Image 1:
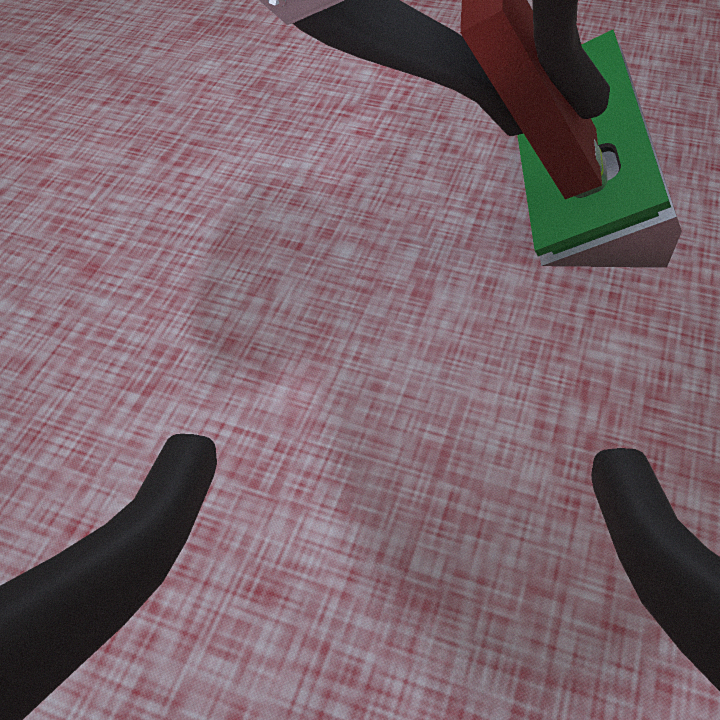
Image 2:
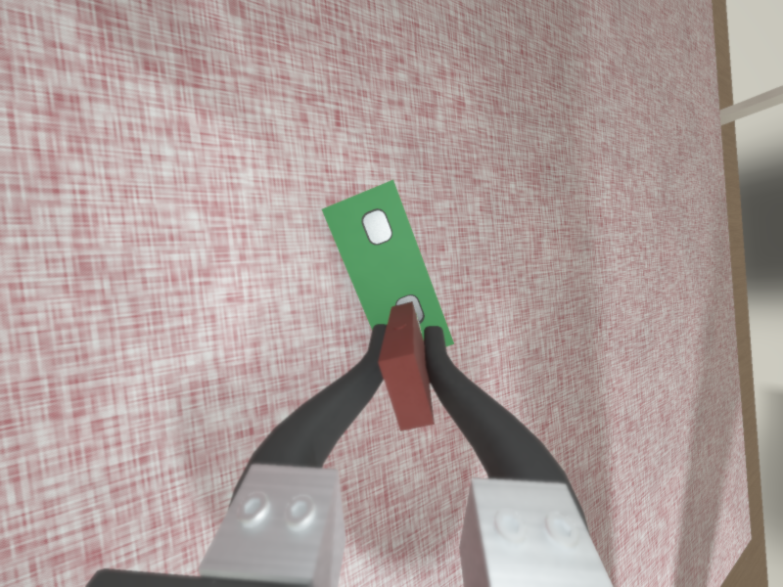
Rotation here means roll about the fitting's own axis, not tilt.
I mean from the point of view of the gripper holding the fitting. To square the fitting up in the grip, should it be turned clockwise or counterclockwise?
Clockwise
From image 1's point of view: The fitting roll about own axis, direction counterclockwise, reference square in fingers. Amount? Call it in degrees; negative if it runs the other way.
+17
